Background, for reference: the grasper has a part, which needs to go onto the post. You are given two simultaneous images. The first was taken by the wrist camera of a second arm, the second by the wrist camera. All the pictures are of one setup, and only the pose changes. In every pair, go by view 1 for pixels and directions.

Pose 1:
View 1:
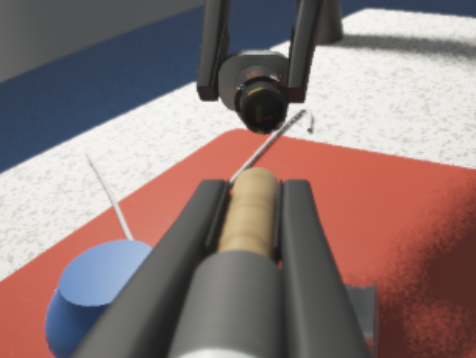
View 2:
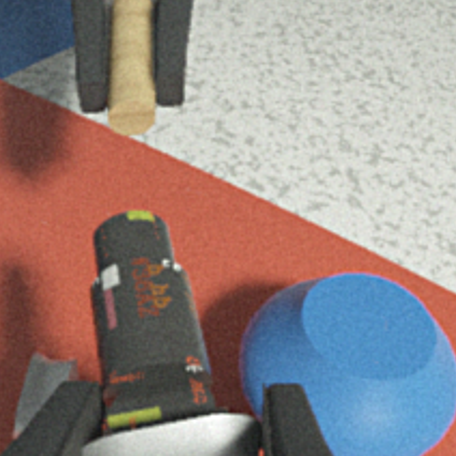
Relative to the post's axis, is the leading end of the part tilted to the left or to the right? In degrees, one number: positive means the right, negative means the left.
6
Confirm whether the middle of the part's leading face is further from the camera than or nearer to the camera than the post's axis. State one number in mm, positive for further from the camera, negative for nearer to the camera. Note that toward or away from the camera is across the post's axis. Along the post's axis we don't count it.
-11
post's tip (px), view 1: [257, 189]
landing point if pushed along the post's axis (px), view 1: [255, 155]
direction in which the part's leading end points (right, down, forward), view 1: [0.12, 0.28, -0.95]
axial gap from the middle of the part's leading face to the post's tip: 52 mm

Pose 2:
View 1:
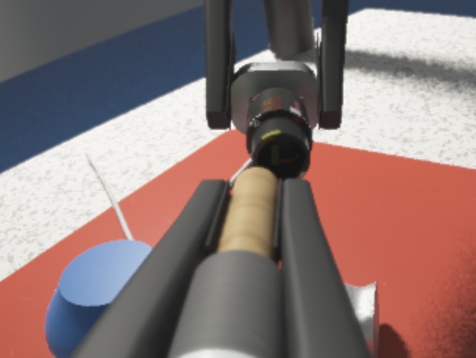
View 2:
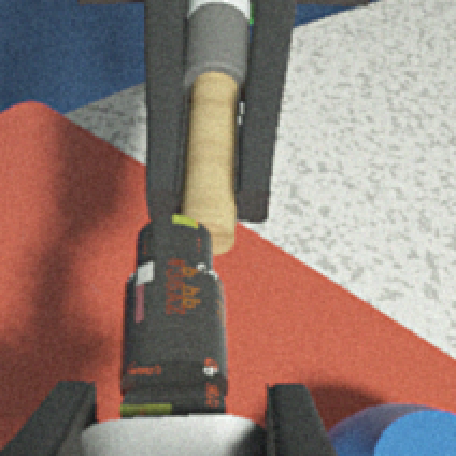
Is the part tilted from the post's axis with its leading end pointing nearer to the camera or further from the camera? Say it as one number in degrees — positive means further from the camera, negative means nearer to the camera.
4
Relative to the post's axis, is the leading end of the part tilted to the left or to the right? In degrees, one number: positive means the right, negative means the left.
4
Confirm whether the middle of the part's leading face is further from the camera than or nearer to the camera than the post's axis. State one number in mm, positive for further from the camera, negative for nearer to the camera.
-8
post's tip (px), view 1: [257, 189]
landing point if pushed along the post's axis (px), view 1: [281, 167]
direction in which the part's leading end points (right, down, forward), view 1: [0.07, 0.36, -0.93]
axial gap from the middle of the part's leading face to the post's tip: 6 mm

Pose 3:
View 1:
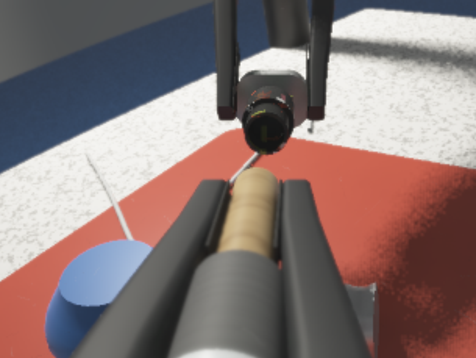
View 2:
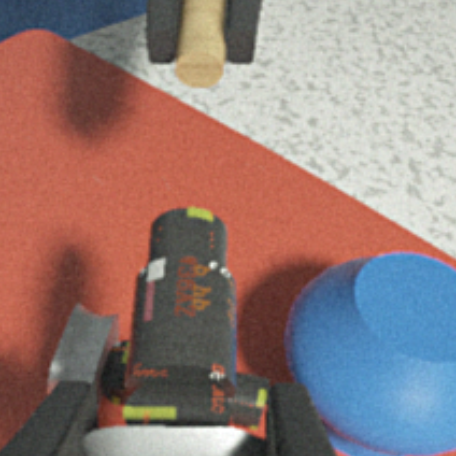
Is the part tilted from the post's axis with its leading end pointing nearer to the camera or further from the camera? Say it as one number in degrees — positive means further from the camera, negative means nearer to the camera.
0
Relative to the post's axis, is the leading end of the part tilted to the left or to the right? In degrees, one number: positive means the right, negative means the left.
0
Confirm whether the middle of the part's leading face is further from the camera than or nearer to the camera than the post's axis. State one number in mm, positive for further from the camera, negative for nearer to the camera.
0
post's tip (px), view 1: [257, 189]
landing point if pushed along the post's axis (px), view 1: [257, 189]
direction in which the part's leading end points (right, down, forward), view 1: [0.01, 0.28, -0.96]
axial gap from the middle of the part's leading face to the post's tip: 59 mm

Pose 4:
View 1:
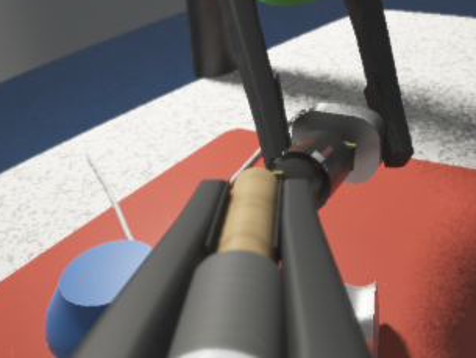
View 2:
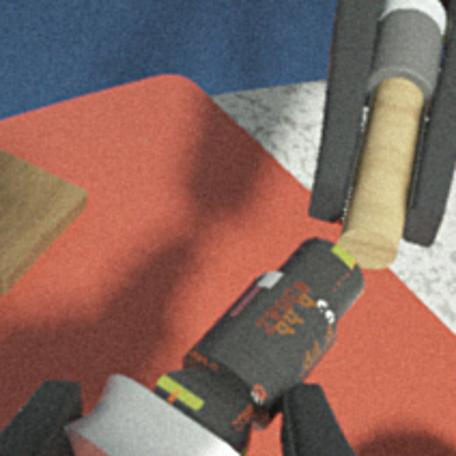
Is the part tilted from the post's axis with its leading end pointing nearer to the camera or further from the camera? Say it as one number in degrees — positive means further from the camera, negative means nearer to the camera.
3
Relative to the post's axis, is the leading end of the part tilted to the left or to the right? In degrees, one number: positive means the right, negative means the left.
-21
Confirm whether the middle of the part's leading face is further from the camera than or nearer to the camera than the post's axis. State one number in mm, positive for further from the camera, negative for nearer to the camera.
5
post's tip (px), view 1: [257, 189]
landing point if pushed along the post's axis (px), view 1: [280, 205]
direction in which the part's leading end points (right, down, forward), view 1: [-0.36, 0.28, -0.89]
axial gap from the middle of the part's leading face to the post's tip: 3 mm

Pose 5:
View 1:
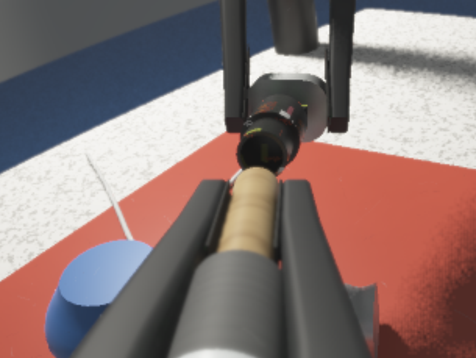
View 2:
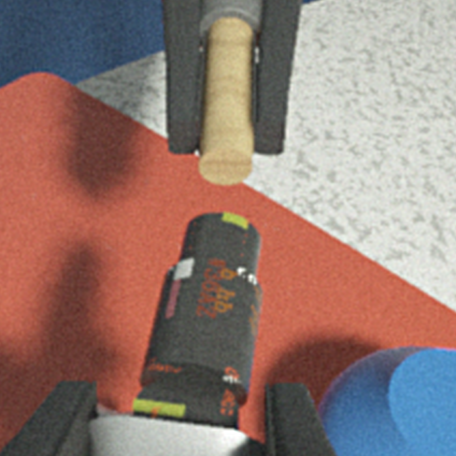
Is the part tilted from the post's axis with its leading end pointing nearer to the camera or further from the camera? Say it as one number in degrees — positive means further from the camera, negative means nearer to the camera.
3
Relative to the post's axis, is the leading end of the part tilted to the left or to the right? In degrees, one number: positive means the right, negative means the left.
-7
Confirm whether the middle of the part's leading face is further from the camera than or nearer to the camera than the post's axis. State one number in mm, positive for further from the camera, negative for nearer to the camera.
-2
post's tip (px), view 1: [257, 189]
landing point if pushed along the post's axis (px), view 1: [257, 182]
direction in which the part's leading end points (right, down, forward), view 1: [-0.12, 0.31, -0.94]
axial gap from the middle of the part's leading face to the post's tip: 25 mm

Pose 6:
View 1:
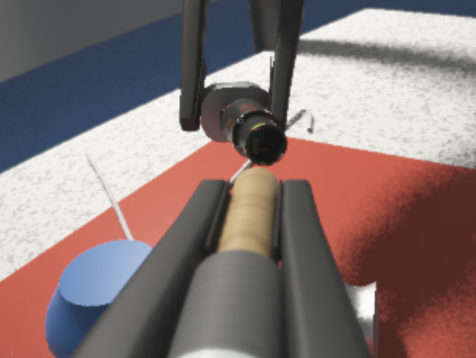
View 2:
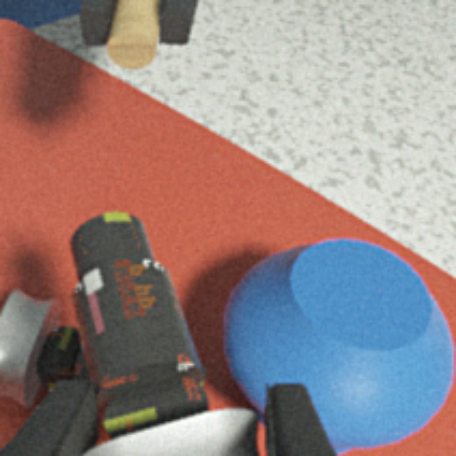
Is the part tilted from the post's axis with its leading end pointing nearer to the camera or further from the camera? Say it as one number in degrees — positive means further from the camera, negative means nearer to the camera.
-4
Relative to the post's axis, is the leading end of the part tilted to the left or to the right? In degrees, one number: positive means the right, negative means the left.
18
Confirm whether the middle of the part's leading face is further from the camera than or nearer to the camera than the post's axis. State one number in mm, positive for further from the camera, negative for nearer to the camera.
6
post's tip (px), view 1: [257, 189]
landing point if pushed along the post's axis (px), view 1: [257, 207]
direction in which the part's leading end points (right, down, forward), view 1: [0.32, 0.26, -0.91]
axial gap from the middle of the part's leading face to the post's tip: 63 mm
